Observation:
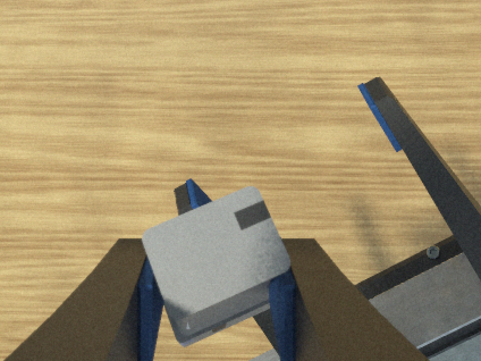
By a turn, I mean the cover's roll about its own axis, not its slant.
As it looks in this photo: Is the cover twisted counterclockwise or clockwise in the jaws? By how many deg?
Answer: counterclockwise, 23°
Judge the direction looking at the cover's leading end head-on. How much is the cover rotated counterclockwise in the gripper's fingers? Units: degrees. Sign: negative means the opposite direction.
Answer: -23
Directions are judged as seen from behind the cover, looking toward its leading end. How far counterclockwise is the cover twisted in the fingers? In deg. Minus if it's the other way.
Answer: 23
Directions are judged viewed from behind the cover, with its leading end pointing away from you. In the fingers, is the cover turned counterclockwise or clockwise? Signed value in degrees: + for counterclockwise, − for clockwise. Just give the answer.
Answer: 23
